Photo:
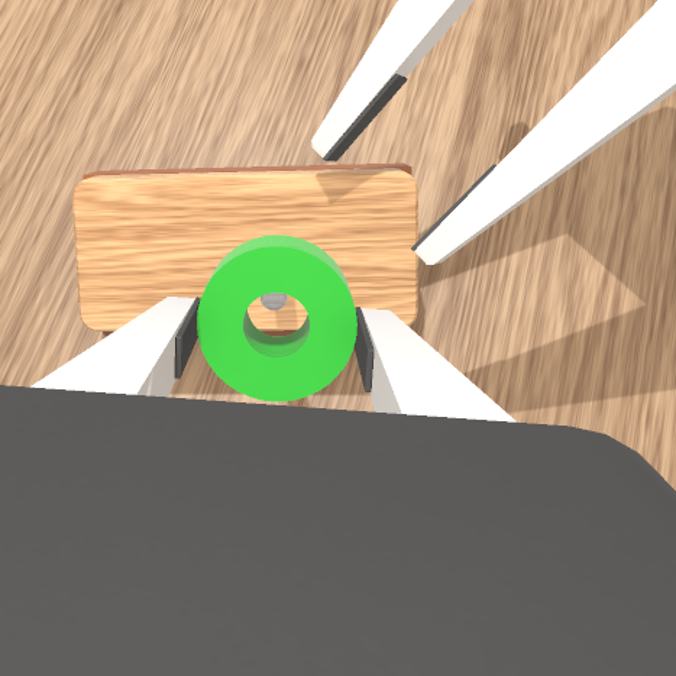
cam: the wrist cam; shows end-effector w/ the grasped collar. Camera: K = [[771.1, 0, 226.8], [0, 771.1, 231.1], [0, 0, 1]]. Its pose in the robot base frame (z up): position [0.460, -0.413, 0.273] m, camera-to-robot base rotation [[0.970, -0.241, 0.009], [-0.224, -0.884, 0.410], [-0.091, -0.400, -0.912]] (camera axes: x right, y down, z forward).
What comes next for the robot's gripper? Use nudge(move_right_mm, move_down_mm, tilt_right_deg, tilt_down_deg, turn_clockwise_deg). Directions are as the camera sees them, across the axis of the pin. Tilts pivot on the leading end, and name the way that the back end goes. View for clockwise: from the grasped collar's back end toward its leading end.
nudge(-1.0, -2.0, 0, 0, 0)
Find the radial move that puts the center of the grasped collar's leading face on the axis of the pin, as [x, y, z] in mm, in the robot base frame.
[-0.5, 1.9, 1.1]
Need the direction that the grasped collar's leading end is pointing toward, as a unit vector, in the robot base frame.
[0.13, 0.52, -0.84]
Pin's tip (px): (273, 298)
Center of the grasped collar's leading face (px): (277, 307)
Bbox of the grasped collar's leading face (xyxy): [205, 235, 351, 376]
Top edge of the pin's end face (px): (273, 289)
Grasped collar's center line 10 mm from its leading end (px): (276, 318)
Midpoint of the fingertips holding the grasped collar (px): (276, 319)
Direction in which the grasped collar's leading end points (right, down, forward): [0.09, -0.15, 0.98]
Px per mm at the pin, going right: 4.2
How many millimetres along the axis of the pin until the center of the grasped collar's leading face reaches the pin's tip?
Hard to tell from nearly end-on: roughly 0 to 17 mm. A look from the side would help.
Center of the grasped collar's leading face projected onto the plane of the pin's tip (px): (277, 306)
